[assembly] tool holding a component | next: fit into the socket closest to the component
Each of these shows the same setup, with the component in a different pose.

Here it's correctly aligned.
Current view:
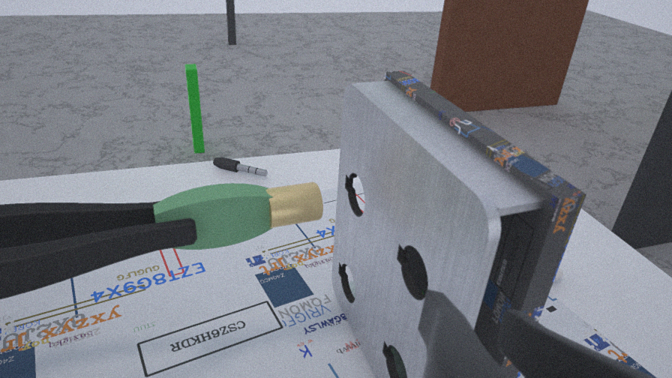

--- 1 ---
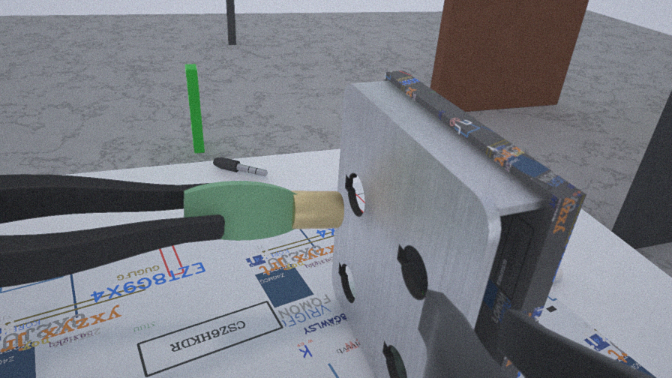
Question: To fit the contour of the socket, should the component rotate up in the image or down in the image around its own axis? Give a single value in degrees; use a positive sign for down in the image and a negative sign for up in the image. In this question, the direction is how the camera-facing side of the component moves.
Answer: 21

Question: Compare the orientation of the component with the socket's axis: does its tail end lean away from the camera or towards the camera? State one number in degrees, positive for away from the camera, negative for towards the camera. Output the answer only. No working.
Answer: -2

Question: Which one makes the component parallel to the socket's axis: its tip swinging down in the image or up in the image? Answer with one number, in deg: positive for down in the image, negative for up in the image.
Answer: -8

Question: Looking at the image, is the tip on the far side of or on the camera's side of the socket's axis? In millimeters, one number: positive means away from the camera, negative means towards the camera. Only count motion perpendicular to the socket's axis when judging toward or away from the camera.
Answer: 6

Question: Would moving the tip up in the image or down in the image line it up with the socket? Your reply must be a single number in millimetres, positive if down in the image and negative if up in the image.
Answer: -6

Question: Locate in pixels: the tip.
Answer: (337, 209)

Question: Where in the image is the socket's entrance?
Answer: (355, 194)

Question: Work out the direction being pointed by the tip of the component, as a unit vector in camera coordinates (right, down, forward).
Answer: [0.94, 0.01, 0.35]

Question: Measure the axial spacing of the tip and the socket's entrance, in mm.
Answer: 9

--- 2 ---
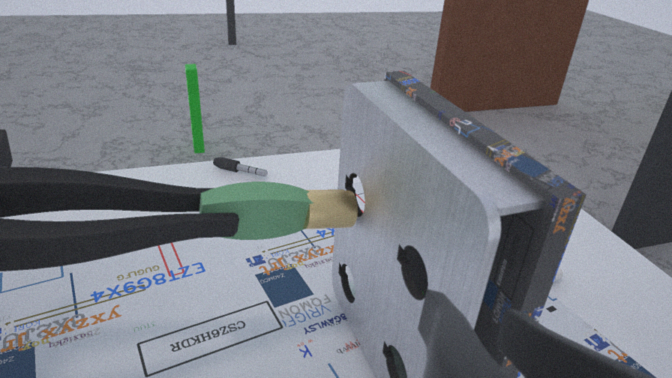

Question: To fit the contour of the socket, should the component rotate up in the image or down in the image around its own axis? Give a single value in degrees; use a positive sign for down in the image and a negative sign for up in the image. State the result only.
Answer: -11

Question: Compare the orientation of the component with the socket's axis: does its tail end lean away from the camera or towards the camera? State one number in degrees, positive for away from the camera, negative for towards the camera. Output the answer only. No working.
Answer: -2

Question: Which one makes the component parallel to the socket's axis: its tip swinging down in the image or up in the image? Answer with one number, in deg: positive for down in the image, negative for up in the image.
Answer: -7

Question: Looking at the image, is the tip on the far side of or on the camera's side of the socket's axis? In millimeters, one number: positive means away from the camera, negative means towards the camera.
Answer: 6

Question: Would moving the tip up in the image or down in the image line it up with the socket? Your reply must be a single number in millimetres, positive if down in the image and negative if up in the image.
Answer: -7

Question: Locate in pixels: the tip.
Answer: (350, 209)

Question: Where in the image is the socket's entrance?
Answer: (355, 194)

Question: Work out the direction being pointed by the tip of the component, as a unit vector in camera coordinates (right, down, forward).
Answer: [0.93, -0.01, 0.36]

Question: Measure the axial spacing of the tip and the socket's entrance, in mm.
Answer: 2

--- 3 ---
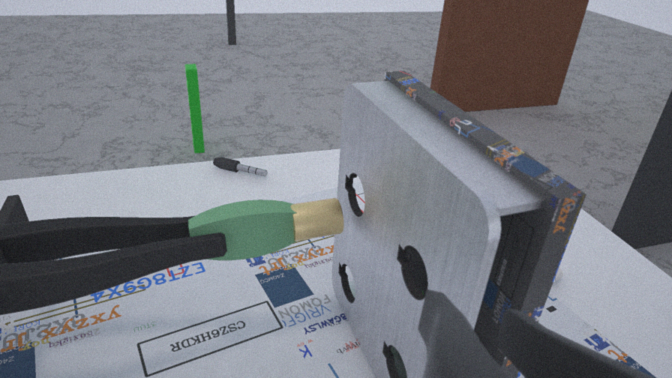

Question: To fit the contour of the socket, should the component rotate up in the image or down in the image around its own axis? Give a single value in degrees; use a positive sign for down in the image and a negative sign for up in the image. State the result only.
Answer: 0

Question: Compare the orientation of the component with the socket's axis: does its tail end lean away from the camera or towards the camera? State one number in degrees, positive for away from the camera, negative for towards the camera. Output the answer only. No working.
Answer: 5

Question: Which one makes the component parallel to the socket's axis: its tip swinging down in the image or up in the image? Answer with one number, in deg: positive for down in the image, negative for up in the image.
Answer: -1

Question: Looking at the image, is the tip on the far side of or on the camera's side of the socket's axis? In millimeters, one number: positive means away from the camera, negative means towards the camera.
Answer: 12

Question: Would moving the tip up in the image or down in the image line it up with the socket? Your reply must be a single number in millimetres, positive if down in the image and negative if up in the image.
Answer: -10

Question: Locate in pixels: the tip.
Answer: (338, 215)

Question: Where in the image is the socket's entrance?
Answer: (355, 194)

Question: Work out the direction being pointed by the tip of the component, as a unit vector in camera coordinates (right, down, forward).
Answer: [0.96, -0.14, 0.24]

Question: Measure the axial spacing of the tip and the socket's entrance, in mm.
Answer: 7
